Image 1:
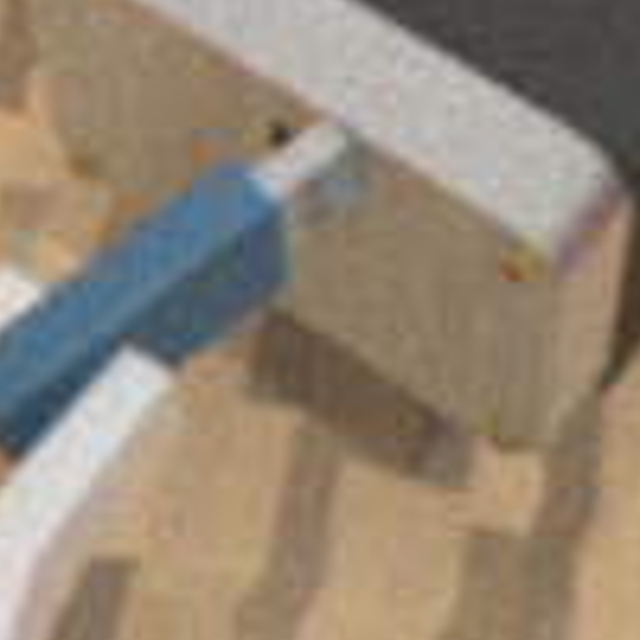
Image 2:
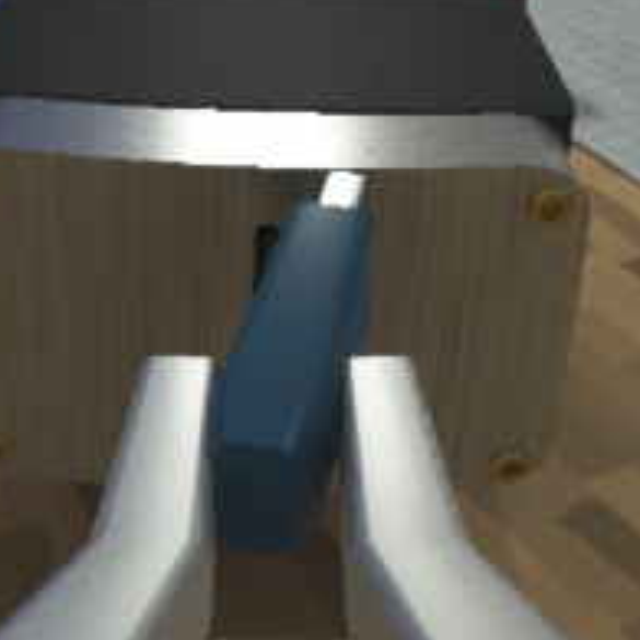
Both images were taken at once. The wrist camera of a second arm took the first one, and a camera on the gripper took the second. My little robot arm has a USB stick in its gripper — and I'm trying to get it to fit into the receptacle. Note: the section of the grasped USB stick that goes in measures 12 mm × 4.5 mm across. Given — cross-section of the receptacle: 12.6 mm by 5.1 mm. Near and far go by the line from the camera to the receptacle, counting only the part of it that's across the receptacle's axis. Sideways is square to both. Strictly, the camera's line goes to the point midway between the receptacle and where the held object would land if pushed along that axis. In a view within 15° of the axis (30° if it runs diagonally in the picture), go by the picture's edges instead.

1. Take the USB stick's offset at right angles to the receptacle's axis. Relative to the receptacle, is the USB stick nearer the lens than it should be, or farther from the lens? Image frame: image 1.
Nearer
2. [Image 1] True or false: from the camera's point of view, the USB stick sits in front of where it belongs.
True
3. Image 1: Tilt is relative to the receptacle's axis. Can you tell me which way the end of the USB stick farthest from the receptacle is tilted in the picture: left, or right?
Left
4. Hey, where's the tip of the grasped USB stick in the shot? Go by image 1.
[341, 158]
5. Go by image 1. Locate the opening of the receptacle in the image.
[290, 158]
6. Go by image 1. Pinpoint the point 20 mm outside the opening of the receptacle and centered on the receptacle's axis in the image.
[182, 279]
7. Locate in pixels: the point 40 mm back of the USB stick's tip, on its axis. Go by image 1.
[61, 371]
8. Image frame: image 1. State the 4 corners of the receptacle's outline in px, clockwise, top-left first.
[270, 117], [306, 139], [309, 198], [275, 176]
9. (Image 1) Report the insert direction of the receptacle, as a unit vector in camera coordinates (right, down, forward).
[0.59, -0.69, 0.42]
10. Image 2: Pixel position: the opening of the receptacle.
[275, 267]
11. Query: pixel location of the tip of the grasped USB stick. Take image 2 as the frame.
[347, 216]
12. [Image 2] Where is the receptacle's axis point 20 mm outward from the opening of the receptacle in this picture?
[274, 367]
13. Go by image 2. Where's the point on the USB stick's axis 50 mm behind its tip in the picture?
[253, 500]
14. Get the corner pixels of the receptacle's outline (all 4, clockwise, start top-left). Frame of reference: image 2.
[255, 224], [298, 225], [294, 308], [252, 307]
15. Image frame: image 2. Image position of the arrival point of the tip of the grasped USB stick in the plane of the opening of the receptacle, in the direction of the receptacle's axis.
[346, 213]
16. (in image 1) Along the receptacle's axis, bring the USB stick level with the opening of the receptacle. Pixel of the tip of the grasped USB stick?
[344, 155]
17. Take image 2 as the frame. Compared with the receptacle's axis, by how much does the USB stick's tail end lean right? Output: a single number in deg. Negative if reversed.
-11
